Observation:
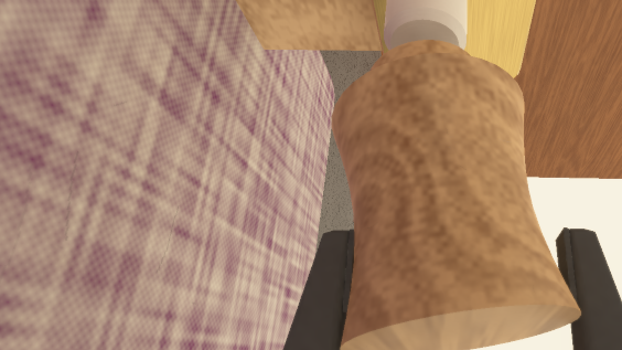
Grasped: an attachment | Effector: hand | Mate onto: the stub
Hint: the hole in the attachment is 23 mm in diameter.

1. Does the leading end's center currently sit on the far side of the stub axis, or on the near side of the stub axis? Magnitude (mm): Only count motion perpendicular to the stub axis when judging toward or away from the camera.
2.5 mm to the far side
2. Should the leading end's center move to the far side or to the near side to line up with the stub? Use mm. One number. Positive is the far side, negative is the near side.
-2.5
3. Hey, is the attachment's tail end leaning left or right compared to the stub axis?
right
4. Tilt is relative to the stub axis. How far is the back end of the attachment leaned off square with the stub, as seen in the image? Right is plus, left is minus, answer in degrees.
9°
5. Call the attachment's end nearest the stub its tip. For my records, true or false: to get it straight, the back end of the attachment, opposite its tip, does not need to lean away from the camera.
False
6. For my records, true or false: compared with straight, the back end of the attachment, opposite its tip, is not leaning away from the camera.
True
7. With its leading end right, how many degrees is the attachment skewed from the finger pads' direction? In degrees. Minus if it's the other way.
-8
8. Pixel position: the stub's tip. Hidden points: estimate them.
x=424, y=45
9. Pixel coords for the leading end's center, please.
x=423, y=82
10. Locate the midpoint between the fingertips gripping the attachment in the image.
x=458, y=234
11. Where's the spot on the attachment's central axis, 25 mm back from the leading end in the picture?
x=435, y=161
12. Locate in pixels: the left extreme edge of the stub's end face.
x=390, y=43
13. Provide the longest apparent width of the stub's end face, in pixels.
69
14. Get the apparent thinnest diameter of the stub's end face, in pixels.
49
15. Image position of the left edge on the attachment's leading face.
x=367, y=85
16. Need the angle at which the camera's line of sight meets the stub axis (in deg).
49
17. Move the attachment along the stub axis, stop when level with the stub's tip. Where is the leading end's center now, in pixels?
x=424, y=52
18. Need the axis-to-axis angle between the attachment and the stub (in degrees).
10
